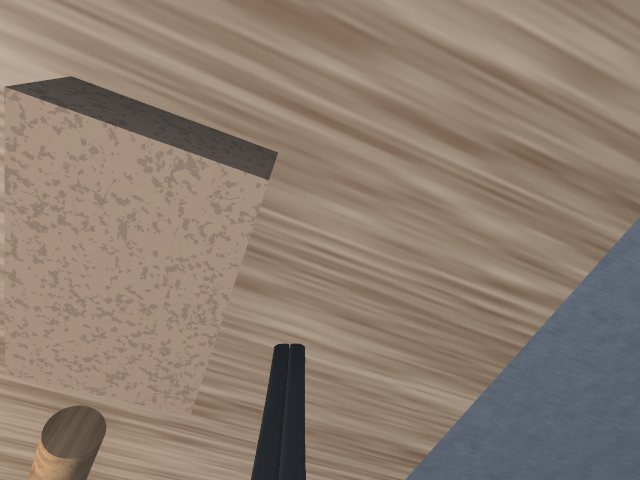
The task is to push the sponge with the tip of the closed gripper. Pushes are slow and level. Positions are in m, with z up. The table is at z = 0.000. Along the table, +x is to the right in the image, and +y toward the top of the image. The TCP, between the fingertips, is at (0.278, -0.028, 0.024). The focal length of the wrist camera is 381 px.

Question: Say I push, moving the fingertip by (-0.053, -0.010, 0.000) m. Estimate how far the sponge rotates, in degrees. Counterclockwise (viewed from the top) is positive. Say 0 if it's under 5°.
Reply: -21
